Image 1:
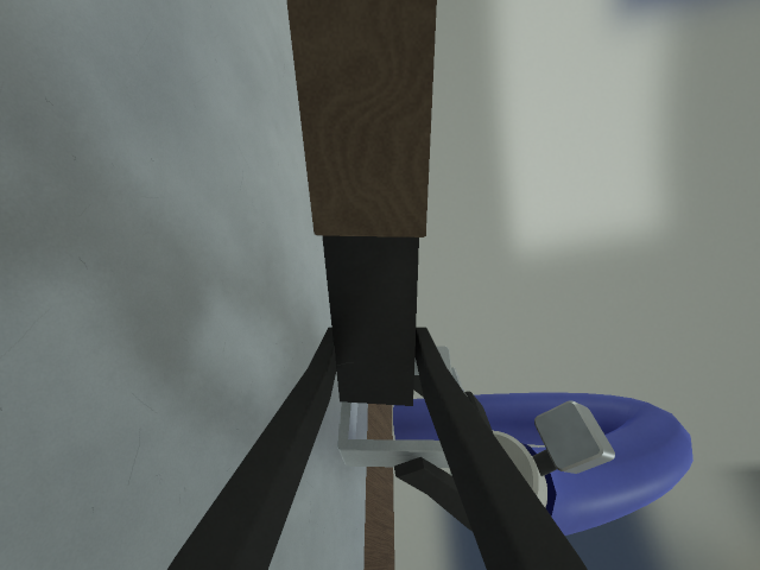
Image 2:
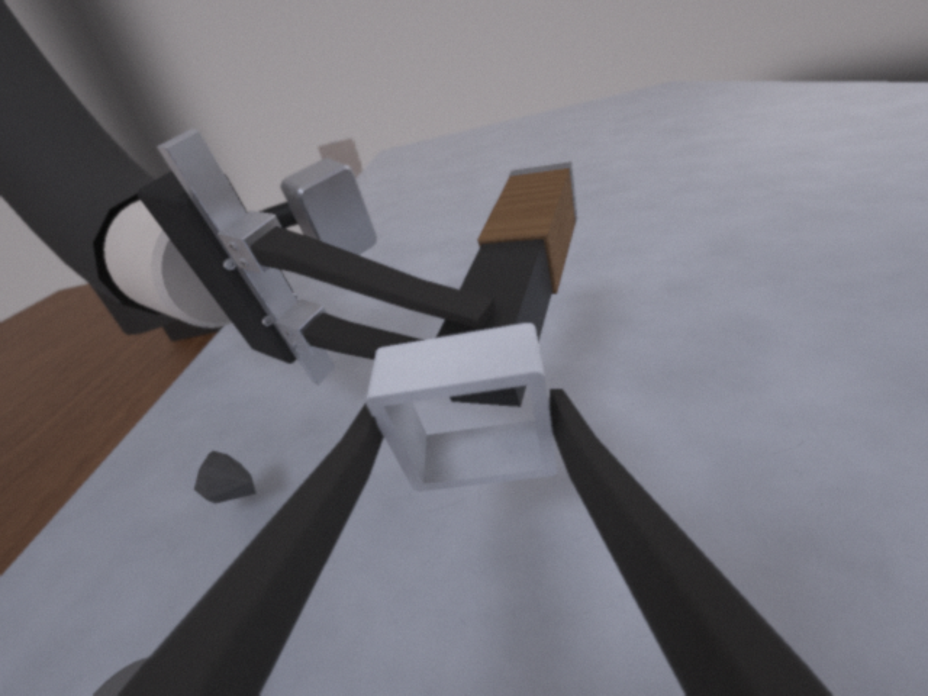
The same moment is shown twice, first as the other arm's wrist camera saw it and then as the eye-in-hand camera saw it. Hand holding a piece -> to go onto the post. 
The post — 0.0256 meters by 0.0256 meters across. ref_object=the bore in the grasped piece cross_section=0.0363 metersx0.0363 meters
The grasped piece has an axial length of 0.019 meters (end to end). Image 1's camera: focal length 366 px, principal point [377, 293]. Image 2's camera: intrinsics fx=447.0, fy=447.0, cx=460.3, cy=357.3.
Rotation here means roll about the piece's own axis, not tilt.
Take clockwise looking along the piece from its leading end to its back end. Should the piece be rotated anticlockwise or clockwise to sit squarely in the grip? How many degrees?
Anticlockwise, 11.5 degrees
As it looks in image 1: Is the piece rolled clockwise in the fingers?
Yes
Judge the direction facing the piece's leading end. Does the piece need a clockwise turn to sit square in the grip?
No
